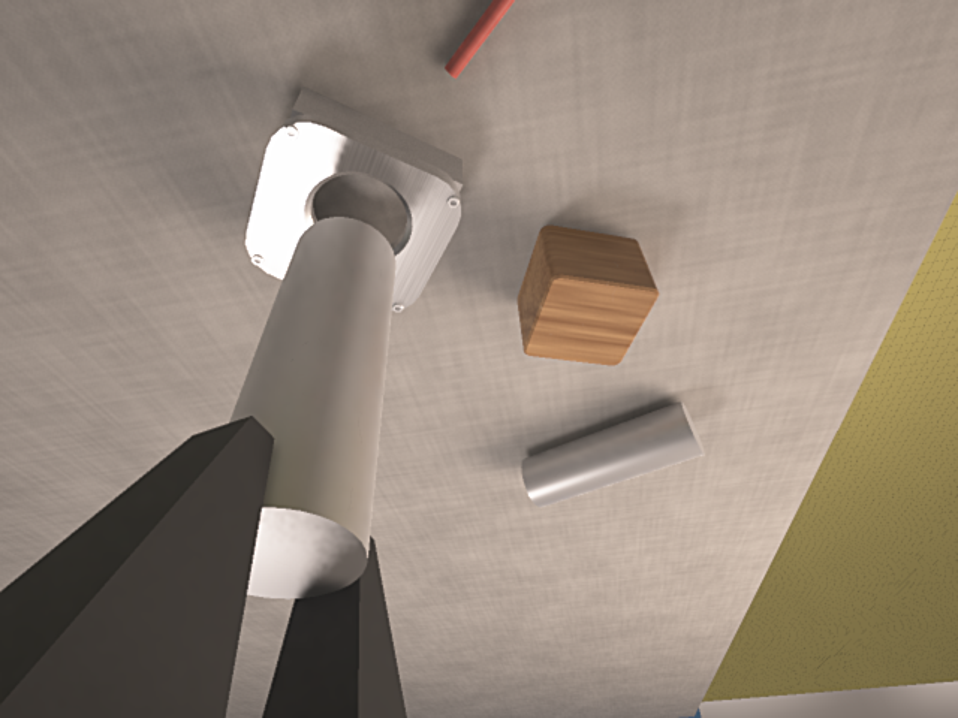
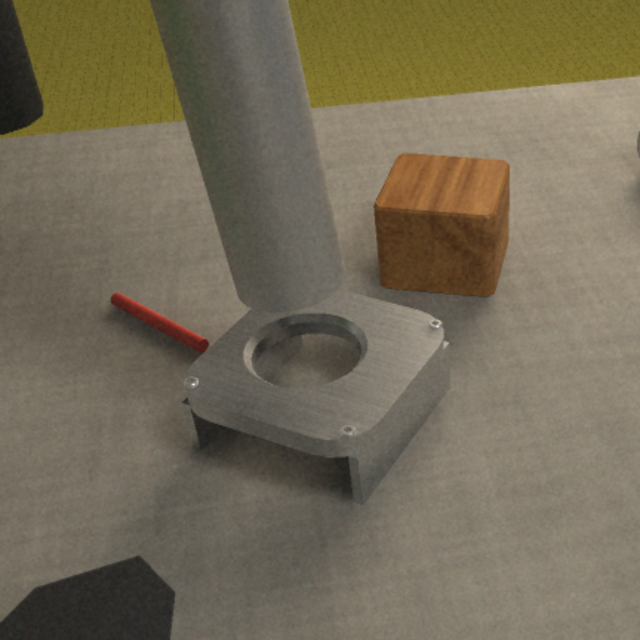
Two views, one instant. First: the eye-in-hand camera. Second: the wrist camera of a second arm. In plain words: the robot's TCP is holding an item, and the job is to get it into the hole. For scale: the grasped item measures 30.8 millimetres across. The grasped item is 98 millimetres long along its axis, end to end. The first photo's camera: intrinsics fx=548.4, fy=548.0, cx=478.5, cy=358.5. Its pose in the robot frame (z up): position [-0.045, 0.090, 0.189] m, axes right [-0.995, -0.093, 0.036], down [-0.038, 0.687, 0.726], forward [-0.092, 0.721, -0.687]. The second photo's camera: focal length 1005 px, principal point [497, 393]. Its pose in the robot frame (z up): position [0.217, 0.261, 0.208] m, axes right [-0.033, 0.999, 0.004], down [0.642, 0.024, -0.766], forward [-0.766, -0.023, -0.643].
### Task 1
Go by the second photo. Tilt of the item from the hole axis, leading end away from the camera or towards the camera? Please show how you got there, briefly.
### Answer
Leading end at [291, 281]
50 mm back along its center line: [248, 112]
If it were straight, that would be at [266, 113]
The difference has a component of 3.5 px away from the camera
At about 1.69 px/mm, that's 3.5 / 1.69 = 2.1 mm
Its back end leans asin(2.1 / 50) = 2° that way, so its leading end points towards the camera
So: Towards
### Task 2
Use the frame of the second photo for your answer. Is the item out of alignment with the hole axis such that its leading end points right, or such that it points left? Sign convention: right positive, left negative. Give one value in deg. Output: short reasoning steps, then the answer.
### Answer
Leading end at [291, 281]
50 mm back along its center line: [248, 112]
If it were straight, that would be at [266, 113]
The difference has a component of 17.3 px left
At about 4.07 px/mm, that's 17.3 / 4.07 = 4.3 mm
Its back end leans asin(4.3 / 50) = 5° that way, so its leading end points right
So: 5
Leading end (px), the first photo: [345, 262]
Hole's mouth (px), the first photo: [358, 221]
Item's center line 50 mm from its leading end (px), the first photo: [320, 372]
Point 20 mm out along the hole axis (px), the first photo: [351, 256]
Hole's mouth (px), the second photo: [305, 348]
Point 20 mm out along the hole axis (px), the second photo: [297, 293]
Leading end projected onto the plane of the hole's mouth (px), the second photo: [302, 350]
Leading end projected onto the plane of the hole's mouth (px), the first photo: [355, 219]
